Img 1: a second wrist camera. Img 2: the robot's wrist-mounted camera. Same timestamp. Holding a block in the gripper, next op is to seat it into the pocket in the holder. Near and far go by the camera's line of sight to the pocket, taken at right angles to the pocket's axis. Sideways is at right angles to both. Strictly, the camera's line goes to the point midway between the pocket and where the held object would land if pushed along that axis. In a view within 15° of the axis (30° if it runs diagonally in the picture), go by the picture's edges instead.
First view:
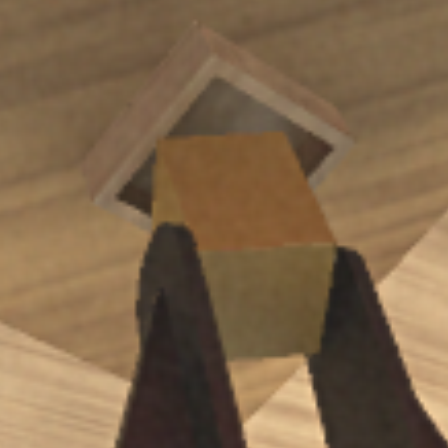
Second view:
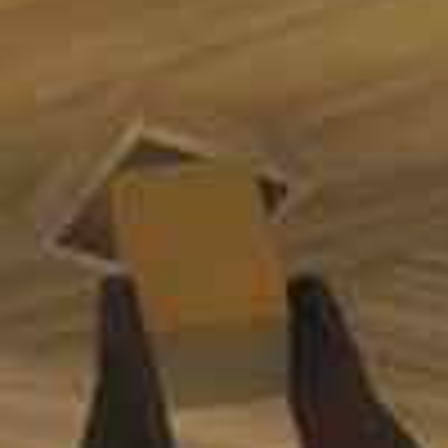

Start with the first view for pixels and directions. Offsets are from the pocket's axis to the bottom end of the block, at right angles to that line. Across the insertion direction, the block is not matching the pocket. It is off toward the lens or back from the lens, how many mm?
Back from the lens, 1.2 mm.

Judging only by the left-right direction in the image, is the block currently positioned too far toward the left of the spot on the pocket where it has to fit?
Yes

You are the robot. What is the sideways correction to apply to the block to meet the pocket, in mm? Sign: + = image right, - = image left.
+1.9 mm

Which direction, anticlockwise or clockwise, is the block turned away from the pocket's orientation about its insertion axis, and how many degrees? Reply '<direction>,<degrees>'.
anticlockwise,35

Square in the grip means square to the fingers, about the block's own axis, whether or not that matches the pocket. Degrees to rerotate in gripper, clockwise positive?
+13°
